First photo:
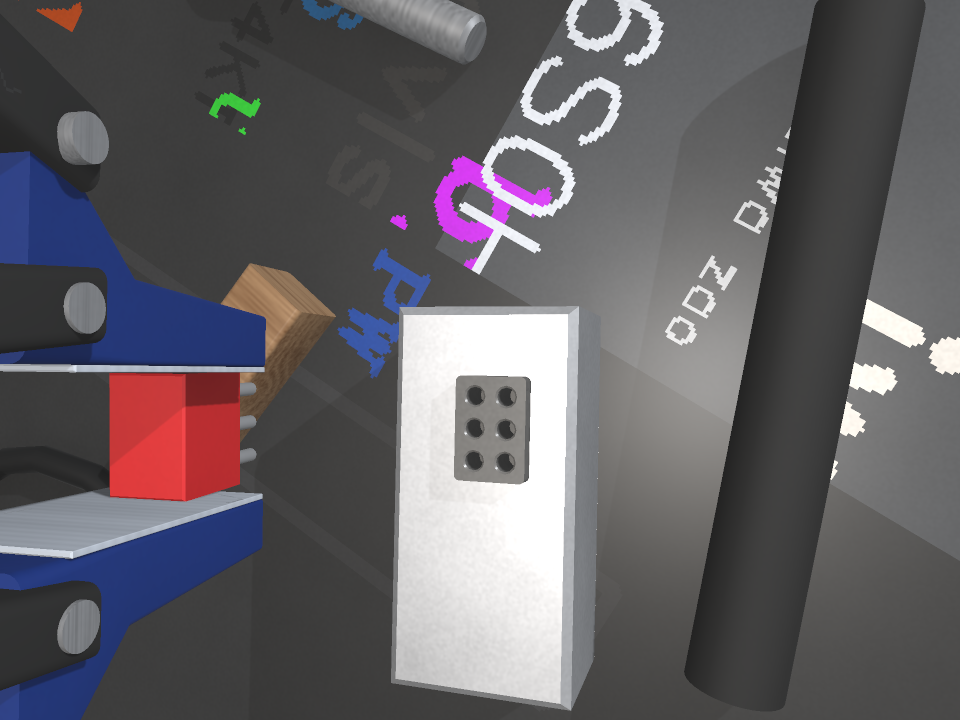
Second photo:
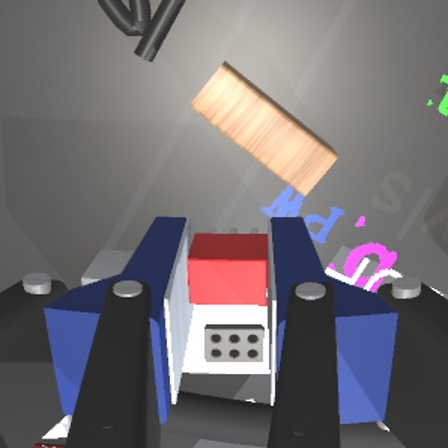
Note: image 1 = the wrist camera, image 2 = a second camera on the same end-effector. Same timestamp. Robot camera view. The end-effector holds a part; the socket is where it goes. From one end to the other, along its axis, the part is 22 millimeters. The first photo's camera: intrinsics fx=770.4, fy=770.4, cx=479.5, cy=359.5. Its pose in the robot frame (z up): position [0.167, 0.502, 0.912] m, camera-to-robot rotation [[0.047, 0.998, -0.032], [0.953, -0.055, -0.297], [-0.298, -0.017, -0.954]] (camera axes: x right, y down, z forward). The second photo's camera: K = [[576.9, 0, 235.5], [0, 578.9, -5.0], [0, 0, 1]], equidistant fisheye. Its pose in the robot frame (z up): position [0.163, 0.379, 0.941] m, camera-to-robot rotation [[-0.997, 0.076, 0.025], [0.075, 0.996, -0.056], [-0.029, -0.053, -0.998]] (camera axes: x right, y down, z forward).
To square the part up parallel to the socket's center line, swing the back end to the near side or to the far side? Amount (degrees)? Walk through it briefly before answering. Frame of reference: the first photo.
Tip at [235, 421]
20 mm back along its center line: [153, 435]
If it were straight, that would be at [143, 430]
The difference has a component of 8.5 px to the near side
At about 6.36 px/mm, that's 8.5 / 6.36 = 1.3 mm
Its back end leans asin(1.3 / 20) = 4° that way, so its tip points to the far side
Answer: Far side, 4 deg
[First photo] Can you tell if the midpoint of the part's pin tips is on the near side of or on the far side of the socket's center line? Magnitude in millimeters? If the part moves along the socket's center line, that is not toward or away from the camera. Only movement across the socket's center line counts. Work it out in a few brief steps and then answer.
The first photo: tip at [235, 421], socket at [489, 429]
The second photo: tip at [233, 240], socket at [234, 346]
Let g be the gap along the axis, d the offset away from the first photo's camera, and s the offset downward in the first photo
s ≈ -6.9 mm
In the first photo it looks 38.0 mm out along the axis: 0.29 g + 0.95 d + 0.09 s = 38.0
In the second photo it looks -25.8 mm out along the axis: 0.53 g - 0.83 d + 0.19 s = -25.8
Solving: g = 11.8 mm, d = 37.0 mm
Answer: Far side, 37.0 mm
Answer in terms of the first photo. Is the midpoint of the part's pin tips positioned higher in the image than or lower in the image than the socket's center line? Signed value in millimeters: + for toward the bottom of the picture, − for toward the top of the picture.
-6.9
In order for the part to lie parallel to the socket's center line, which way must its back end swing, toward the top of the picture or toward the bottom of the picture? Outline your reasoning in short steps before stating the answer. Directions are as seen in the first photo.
Tip at [235, 421]
20 mm back along its center line: [153, 435]
If it were straight, that would be at [143, 430]
The difference has a component of 6.6 px toward the bottom of the picture
At about 7.68 px/mm, that's 6.6 / 7.68 = 0.9 mm
Its back end leans asin(0.9 / 20) = 3° that way, so its tip points toward the top of the picture
Answer: Up
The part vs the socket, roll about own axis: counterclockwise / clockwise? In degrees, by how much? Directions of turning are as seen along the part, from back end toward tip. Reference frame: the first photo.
Counterclockwise, 1 deg
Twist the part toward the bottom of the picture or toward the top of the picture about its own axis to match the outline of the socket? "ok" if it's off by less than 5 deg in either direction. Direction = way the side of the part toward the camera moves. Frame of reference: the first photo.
ok
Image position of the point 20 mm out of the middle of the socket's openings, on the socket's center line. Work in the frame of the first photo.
[445, 439]
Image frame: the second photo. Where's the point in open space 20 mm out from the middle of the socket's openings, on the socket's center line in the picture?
[231, 386]
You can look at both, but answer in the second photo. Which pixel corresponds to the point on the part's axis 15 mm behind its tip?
[229, 269]
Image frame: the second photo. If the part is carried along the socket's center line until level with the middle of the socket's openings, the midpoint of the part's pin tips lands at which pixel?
[235, 224]
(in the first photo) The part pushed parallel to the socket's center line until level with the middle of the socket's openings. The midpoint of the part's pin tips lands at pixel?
[277, 417]
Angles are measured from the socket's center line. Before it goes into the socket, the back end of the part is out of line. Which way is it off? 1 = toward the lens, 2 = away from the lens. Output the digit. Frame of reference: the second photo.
2
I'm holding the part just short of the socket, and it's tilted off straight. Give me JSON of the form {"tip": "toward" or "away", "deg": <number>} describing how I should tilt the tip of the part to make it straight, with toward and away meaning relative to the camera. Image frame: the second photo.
{"tip": "away", "deg": 4}
